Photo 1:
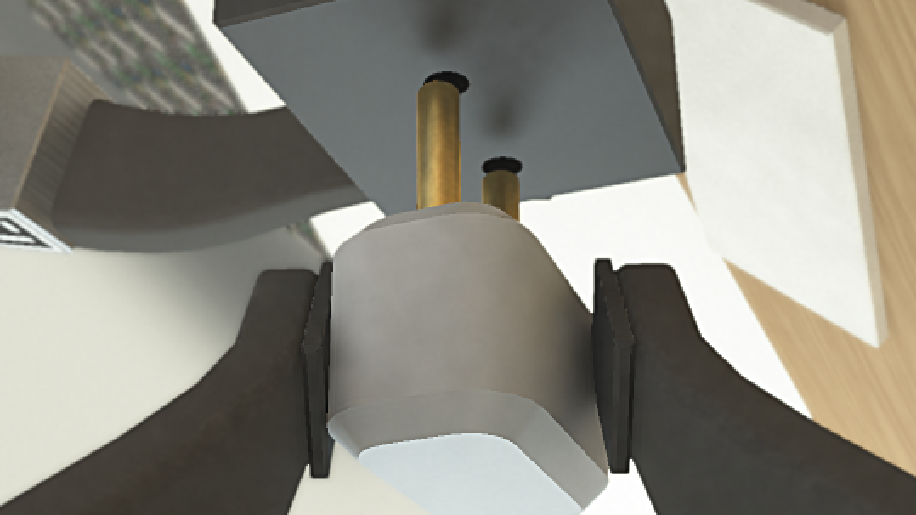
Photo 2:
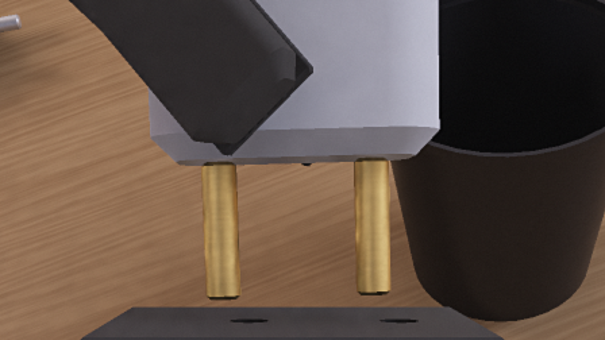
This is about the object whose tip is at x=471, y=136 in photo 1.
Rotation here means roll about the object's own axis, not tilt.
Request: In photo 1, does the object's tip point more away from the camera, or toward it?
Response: away
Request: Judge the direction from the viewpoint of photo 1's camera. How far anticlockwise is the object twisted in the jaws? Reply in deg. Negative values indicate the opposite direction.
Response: 21
